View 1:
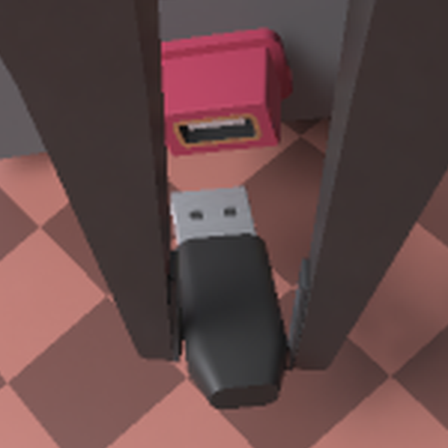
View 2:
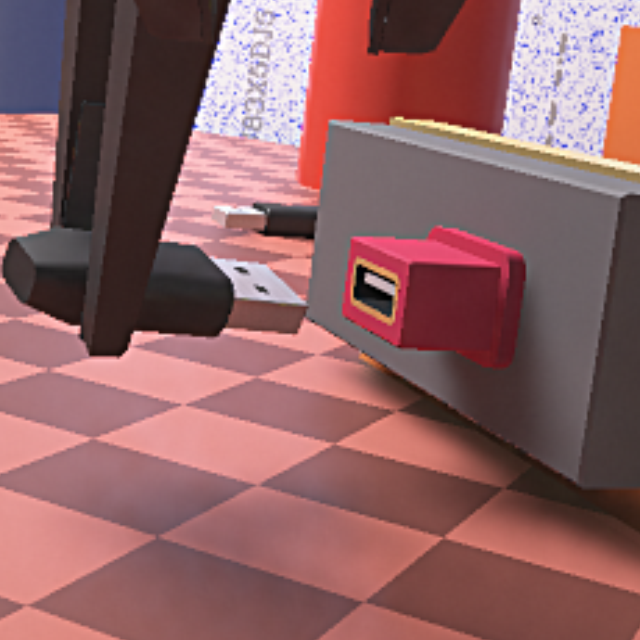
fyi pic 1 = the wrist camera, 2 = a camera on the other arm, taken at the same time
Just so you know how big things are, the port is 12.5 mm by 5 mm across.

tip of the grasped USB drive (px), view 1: (208, 198)
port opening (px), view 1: (217, 130)
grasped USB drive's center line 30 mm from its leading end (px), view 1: (235, 347)
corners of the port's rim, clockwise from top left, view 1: (177, 125), (250, 117), (257, 136), (185, 144)
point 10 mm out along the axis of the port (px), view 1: (213, 177)
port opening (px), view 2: (374, 290)
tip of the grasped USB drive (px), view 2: (281, 299)
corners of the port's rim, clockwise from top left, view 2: (357, 263), (396, 281), (391, 319), (352, 298)
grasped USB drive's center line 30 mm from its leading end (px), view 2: (81, 277)
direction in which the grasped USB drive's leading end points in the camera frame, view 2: [0.85, 0.12, 0.52]
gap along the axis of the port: 12.6 mm
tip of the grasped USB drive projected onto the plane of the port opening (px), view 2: (368, 303)
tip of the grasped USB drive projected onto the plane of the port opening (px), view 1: (213, 139)

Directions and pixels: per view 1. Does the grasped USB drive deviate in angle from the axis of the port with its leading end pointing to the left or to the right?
left

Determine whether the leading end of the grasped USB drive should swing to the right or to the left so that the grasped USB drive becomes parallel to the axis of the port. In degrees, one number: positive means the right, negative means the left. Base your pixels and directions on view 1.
11

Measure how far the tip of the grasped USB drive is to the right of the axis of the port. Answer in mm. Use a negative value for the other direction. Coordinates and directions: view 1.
-0.6

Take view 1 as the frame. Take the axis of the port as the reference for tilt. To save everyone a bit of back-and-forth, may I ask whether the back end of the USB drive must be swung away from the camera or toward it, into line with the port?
Away

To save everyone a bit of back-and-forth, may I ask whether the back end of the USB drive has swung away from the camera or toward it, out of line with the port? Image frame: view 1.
Toward

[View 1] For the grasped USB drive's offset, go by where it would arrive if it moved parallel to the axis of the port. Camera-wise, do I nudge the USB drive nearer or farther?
nearer

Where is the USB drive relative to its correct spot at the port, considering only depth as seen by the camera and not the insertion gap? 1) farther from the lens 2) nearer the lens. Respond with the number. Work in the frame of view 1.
1

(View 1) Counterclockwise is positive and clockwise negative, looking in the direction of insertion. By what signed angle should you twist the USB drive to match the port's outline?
+15°

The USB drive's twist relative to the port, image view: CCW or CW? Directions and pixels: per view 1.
CW

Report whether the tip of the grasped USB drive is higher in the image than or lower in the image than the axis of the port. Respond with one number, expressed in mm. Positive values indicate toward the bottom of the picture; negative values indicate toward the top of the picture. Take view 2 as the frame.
1.8

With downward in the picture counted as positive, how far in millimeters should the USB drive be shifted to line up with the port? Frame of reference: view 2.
-1.8 mm
